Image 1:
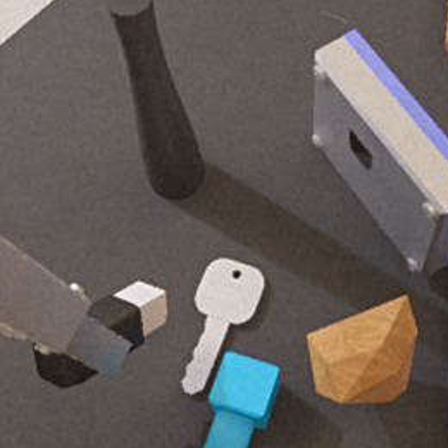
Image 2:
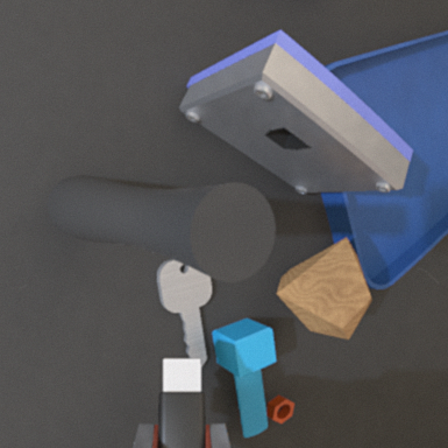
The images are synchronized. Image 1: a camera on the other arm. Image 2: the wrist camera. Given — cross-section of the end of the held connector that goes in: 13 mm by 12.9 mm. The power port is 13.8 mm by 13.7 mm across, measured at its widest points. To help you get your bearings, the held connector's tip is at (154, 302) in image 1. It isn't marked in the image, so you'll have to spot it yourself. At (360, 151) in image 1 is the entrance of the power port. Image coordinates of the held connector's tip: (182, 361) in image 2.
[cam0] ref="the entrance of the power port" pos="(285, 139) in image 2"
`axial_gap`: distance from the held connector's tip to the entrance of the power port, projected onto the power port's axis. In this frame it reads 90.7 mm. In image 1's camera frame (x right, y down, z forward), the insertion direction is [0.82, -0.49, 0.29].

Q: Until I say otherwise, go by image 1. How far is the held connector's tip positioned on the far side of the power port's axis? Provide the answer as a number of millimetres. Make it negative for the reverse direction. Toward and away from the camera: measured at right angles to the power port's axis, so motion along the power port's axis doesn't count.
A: 8.3
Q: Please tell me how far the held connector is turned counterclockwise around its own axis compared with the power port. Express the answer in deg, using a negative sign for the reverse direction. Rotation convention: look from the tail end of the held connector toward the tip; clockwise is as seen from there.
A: 32
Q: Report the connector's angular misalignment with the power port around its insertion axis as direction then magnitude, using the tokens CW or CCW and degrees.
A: CCW 32
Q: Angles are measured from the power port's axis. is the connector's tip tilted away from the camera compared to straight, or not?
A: yes
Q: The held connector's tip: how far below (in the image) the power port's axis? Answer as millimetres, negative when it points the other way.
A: 8.4
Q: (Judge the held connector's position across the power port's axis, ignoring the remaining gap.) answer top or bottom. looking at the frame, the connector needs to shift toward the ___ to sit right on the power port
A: top
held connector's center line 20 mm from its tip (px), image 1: (110, 329)
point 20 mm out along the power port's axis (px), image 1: (315, 178)
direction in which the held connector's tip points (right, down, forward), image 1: [0.57, -0.31, 0.76]
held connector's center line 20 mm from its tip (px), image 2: (182, 414)
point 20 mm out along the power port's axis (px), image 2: (266, 187)
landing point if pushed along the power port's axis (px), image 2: (277, 148)
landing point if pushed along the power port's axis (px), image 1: (365, 174)
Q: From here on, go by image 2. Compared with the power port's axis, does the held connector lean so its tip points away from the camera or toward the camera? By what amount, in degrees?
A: away, 21°
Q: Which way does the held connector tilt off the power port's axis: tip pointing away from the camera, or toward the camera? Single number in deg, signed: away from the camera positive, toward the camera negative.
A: 21
